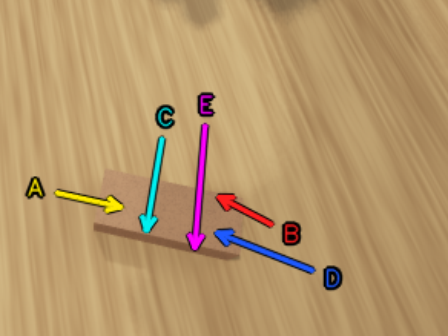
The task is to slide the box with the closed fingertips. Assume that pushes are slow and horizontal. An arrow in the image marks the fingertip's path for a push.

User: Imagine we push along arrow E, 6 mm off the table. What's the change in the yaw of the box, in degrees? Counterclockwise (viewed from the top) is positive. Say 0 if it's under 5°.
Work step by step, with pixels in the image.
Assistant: The push goes from (205, 125) to (194, 247).
In the image, it goes mostly down.
The center of mass is at (166, 214).
The push's line passes right of the center of mass.
Pushing down, right of the center of mass, turns it clockwise.
Answer: -44
